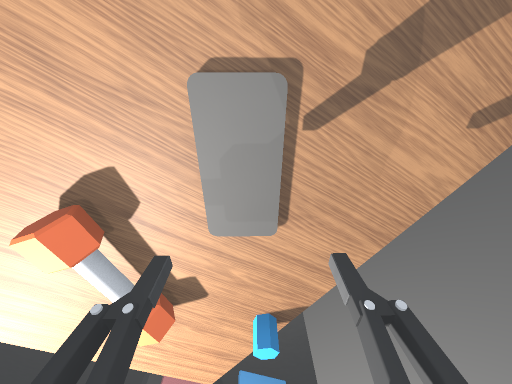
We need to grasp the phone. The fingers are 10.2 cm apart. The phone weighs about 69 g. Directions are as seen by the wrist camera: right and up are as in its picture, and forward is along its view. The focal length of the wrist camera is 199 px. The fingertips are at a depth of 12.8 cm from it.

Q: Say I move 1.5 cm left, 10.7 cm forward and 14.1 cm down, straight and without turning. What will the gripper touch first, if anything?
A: Nothing

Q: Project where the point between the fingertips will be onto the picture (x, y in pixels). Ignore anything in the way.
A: [240, 347]

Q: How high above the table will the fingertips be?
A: 5.2 cm
